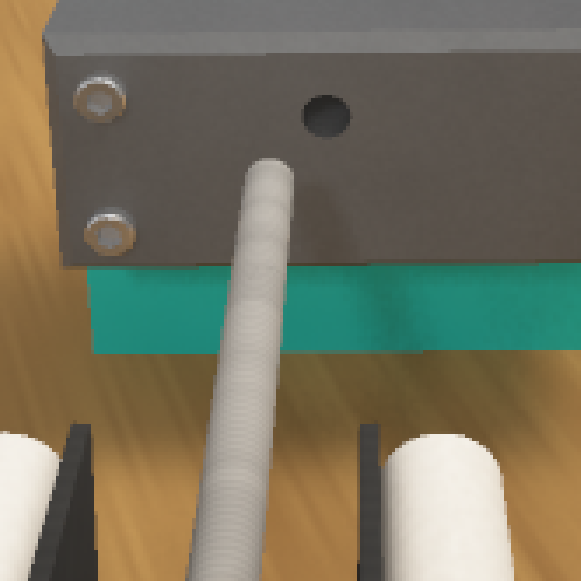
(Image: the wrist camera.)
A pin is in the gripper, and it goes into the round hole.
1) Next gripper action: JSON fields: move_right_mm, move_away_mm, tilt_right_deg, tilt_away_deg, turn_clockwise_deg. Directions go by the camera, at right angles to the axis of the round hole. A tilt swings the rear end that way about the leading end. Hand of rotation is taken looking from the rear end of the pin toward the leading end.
{"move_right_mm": 4.4, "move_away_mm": 1.9, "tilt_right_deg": 0, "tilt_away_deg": 2, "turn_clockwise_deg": 0}
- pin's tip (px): (269, 181)
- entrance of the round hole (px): (326, 116)
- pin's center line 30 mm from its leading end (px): (239, 442)
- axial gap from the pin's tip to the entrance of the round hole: 14.2 mm
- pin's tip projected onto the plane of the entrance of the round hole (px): (280, 93)
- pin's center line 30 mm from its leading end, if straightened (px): (234, 454)
